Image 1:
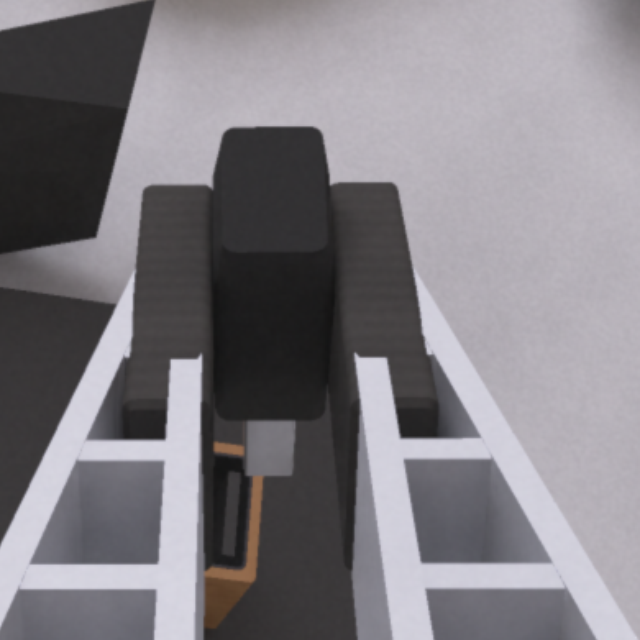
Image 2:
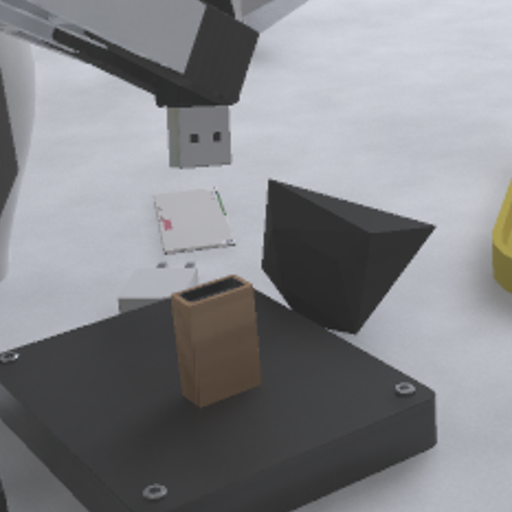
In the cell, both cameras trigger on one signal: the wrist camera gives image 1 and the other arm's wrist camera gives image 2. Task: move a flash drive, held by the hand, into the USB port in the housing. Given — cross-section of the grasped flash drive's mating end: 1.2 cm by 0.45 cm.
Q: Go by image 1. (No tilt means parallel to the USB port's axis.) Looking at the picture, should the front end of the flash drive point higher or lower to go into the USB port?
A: higher
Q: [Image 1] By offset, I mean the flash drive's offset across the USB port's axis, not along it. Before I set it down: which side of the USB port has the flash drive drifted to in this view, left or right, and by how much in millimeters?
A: Left, 0.7 millimeters
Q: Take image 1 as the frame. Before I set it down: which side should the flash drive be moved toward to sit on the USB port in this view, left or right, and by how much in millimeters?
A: Right, 0.7 millimeters
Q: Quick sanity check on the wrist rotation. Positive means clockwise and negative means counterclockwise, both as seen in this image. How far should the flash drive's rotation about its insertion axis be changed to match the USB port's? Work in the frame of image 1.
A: 4°
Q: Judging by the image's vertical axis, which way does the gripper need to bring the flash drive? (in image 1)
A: Down
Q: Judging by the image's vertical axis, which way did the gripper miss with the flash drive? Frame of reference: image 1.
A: Up
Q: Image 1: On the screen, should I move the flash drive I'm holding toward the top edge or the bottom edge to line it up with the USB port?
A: bottom
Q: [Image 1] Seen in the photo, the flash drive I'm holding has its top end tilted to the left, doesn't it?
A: Yes
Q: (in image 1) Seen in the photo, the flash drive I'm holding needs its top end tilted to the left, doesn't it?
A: No
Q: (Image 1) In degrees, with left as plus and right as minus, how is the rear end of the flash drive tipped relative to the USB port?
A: +11°
